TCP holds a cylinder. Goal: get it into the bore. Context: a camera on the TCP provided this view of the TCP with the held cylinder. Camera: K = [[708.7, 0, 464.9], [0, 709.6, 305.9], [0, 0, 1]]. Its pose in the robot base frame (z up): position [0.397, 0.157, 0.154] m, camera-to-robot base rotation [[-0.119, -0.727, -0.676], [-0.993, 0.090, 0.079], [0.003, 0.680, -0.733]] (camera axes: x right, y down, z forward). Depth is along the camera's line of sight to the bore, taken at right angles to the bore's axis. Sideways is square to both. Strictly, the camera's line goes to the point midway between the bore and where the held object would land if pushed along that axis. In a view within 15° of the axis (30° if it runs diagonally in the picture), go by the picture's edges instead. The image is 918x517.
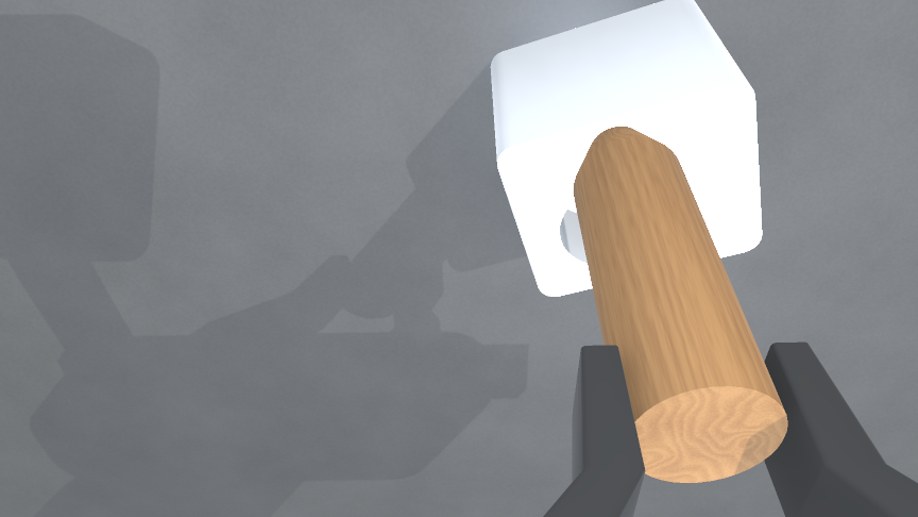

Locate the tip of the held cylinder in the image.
(617, 151)
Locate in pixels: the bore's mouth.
(608, 227)
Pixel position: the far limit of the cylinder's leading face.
(622, 174)
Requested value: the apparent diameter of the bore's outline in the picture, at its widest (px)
100
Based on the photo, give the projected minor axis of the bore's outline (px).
76
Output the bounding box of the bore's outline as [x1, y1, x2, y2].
[560, 186, 658, 265]
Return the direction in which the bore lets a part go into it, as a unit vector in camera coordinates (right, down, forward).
[0.00, -0.68, 0.73]
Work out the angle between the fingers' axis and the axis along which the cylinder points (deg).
0
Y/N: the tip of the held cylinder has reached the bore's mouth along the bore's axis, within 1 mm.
Yes
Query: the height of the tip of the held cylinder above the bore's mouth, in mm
0.2
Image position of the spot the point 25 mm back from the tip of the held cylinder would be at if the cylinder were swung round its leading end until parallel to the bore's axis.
(643, 236)
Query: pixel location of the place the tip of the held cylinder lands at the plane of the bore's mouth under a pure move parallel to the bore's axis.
(616, 151)
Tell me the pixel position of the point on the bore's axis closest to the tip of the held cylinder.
(608, 227)
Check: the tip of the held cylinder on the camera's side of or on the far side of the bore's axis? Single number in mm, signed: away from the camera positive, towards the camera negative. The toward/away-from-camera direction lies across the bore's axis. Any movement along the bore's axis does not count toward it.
-16.1
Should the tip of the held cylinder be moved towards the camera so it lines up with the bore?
No
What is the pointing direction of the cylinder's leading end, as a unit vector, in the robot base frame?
[0.00, 0.00, -1.00]
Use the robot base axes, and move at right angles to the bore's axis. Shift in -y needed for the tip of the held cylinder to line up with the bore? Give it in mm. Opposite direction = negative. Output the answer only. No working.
-1.2
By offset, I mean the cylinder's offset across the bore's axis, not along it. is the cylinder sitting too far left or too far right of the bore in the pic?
too far right
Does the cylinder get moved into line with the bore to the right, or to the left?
left
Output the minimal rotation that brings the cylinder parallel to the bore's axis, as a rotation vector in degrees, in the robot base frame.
[0, 0, 0]
